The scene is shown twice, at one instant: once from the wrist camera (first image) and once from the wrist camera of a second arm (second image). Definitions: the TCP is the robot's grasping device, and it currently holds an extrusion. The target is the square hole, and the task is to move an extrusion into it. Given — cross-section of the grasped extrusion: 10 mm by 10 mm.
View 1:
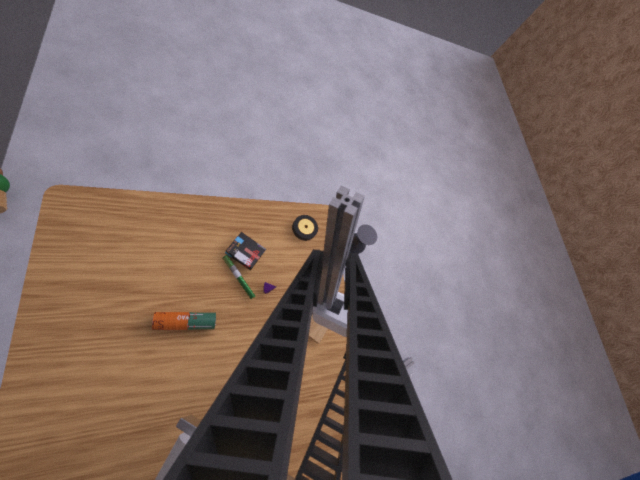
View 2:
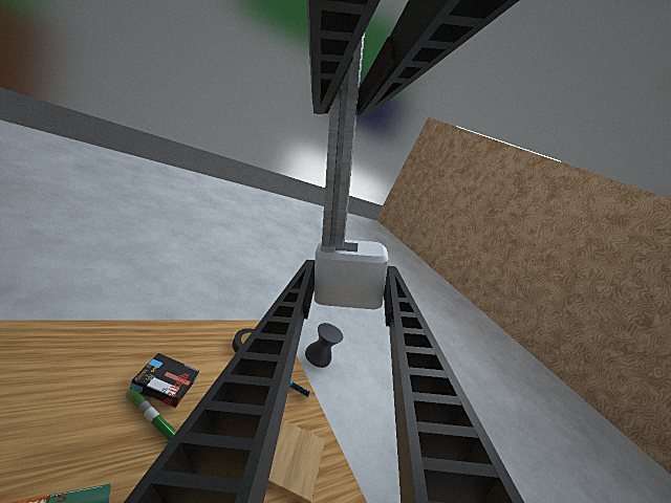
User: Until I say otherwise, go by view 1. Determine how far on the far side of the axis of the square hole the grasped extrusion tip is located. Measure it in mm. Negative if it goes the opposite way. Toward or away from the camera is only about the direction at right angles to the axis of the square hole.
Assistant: 2.2
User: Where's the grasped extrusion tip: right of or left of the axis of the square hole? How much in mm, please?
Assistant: Left, 6.0 mm
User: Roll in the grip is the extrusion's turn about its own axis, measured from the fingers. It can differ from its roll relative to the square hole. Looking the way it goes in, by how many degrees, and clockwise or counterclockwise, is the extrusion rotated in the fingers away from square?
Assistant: It's rotated 22.3° clockwise away from square.
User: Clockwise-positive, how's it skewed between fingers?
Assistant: +22.3°
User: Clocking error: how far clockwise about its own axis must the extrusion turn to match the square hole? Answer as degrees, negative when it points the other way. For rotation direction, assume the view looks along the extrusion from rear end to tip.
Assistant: -2.5
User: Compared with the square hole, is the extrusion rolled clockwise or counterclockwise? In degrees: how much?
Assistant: Clockwise, 2.5°
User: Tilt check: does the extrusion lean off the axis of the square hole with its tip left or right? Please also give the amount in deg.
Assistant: Left, 1.5°
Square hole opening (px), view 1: (334, 305)
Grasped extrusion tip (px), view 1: (326, 300)
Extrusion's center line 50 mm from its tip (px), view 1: (332, 273)
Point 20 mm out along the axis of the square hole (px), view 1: (336, 295)
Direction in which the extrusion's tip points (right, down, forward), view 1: [-0.04, 0.48, 0.87]
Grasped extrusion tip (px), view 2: (333, 243)
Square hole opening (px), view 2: (346, 246)
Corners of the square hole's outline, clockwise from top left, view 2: (336, 241), (358, 243), (357, 252), (334, 250)
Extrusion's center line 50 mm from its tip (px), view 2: (342, 132)
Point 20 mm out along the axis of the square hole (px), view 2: (349, 205)
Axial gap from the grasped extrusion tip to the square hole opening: 1.0 mm
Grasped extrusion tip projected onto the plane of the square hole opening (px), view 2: (333, 245)
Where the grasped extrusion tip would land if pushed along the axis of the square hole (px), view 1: (326, 300)
